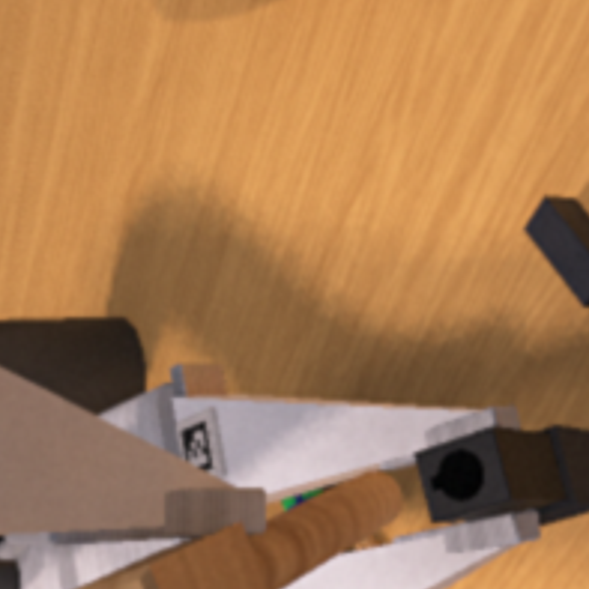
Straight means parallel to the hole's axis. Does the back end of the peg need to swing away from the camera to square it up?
Yes
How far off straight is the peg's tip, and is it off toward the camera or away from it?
4°, away from the camera
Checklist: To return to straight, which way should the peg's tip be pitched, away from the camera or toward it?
The tip should be pitched 4° toward the camera.
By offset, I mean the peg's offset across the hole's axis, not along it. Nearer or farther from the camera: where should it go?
nearer
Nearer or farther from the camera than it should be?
farther
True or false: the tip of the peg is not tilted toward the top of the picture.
False
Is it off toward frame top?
No
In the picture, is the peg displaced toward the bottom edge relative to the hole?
Yes
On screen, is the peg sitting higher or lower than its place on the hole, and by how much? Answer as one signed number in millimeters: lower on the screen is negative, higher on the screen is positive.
-4.0 mm
